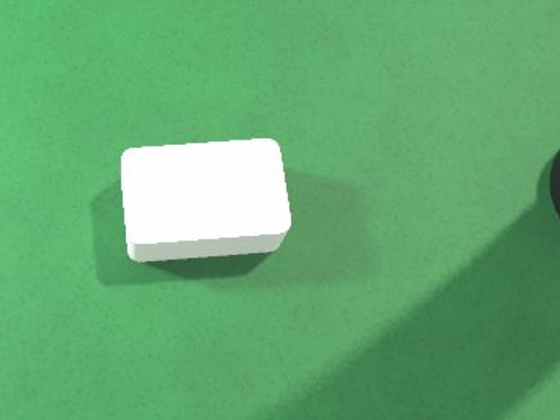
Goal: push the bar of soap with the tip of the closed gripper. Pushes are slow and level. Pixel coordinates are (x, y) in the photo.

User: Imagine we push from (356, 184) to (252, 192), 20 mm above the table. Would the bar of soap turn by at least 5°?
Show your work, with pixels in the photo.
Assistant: In the photo, it goes mostly left.
The center of mass is at (202, 200). Projected to the push's height, it's at (204, 194).
The push's line passes through the center of mass.
Pushing left, through the center of mass, slides it with almost no turn.
Answer: No
